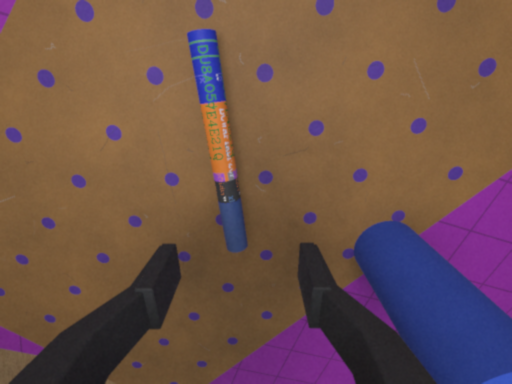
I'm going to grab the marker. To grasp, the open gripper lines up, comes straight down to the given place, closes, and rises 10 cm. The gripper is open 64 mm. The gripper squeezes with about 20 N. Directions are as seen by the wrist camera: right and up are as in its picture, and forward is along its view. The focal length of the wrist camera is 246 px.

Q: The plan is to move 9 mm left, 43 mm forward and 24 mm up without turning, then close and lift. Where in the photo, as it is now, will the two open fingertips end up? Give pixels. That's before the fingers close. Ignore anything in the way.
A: (185, 210) and (275, 210)

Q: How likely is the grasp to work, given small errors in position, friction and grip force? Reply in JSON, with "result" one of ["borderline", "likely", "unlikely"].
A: {"result": "borderline"}

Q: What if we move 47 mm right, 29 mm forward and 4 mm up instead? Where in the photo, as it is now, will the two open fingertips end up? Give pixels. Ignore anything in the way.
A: (264, 242) and (362, 241)

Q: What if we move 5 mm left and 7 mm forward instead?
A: (174, 257) and (288, 256)
